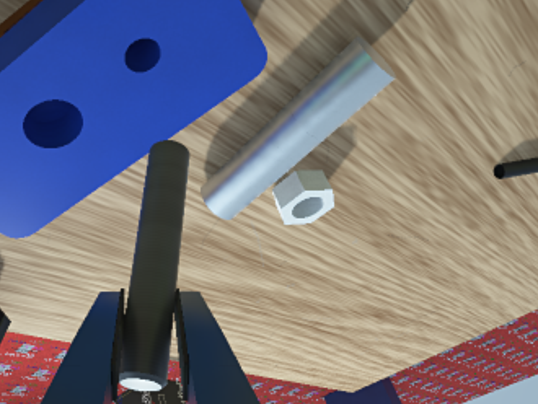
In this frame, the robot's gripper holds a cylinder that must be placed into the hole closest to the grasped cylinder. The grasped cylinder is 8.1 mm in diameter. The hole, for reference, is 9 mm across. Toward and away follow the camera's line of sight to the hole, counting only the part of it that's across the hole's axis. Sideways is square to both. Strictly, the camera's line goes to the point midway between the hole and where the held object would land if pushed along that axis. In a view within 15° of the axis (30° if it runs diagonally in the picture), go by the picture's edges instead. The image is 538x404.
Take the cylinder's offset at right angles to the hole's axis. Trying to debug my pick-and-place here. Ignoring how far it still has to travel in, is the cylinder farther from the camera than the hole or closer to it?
Closer
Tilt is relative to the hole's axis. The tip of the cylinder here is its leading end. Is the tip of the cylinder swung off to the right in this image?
Yes.
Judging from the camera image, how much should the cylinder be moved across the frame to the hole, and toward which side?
3.2 mm toward the right
